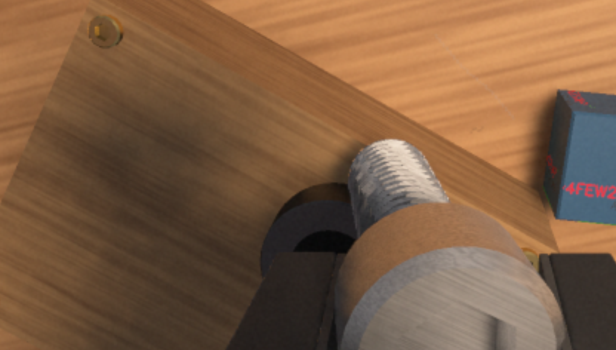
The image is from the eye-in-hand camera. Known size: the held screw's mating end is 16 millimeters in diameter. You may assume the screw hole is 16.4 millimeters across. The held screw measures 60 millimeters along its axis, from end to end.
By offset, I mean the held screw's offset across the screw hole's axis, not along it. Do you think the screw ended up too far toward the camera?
Yes
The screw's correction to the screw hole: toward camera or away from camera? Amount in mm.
Away from camera, 23 mm.
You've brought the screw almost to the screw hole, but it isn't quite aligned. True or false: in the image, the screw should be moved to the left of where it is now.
True
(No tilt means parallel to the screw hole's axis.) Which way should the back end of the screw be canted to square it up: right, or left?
It should be canted left.
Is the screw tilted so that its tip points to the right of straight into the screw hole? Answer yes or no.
no
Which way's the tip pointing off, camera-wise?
Away from the camera.
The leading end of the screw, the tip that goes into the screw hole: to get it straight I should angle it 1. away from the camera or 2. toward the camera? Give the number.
2
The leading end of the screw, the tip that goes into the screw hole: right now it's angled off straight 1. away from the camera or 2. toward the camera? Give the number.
1
